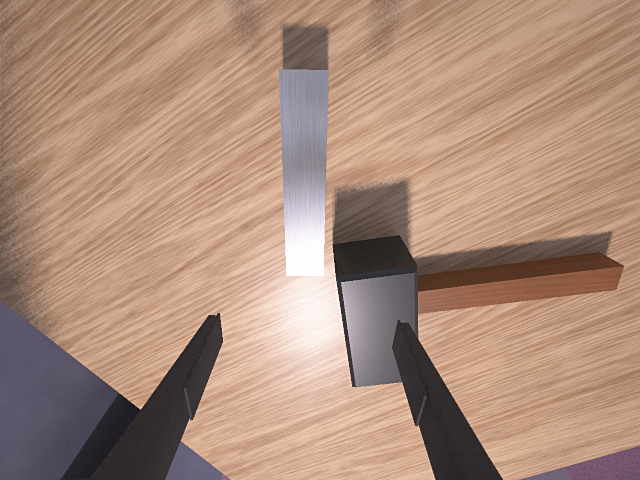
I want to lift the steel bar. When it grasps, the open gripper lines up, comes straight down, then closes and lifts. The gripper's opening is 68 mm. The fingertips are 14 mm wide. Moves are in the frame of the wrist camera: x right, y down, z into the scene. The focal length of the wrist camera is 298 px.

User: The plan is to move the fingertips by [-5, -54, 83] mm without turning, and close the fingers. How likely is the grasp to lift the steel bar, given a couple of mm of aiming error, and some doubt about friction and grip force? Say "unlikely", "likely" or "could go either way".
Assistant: could go either way

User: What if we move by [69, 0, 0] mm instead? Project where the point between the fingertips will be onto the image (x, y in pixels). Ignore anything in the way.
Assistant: [484, 330]

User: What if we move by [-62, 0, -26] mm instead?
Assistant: [101, 356]

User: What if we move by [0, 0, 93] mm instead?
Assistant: [313, 290]

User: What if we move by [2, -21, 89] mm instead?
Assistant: [316, 261]

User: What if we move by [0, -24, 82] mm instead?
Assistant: [313, 258]

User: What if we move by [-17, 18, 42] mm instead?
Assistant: [279, 340]

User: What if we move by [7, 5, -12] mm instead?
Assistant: [326, 355]

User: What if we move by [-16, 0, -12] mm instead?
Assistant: [263, 341]
